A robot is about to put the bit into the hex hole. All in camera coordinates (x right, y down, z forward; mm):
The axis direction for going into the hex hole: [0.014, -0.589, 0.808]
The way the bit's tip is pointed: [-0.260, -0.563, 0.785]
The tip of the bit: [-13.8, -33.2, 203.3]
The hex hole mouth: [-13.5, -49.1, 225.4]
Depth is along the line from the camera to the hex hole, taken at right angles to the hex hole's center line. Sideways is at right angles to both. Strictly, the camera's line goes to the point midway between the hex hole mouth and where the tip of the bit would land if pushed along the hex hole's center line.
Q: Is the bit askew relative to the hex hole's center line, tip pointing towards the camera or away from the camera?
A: away
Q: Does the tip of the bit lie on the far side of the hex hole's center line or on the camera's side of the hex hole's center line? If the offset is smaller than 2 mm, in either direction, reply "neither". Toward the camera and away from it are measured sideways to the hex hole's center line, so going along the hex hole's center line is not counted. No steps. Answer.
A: neither
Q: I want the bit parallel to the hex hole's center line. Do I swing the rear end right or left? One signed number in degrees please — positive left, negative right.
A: 16
